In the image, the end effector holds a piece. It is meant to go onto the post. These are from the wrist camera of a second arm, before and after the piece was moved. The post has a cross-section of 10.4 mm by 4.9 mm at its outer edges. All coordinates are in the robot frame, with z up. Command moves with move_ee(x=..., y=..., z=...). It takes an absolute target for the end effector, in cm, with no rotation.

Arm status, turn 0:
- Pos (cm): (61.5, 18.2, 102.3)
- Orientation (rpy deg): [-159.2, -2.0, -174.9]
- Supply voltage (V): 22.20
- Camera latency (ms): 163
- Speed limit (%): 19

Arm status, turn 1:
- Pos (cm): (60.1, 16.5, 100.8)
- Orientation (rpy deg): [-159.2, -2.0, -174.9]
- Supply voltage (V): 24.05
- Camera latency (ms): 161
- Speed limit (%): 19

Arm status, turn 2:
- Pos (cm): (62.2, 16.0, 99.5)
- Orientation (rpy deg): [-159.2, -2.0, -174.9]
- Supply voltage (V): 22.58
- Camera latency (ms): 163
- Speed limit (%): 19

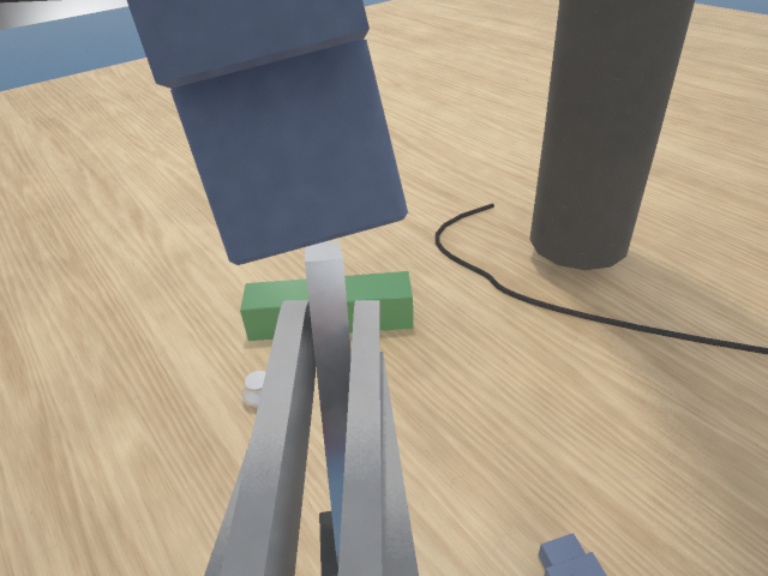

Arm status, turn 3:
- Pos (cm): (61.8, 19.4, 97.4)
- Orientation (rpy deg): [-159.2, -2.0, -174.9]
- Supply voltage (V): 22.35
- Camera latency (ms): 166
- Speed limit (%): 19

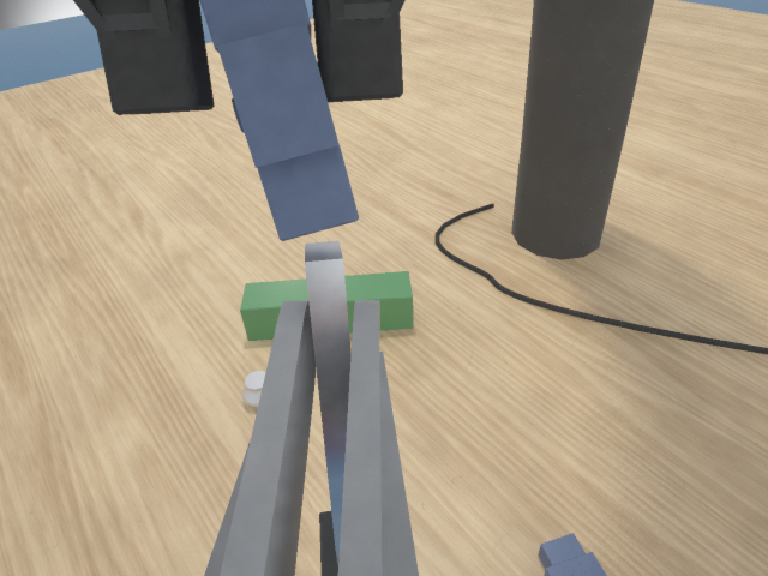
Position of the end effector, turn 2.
(62.2, 16.0, 99.5)
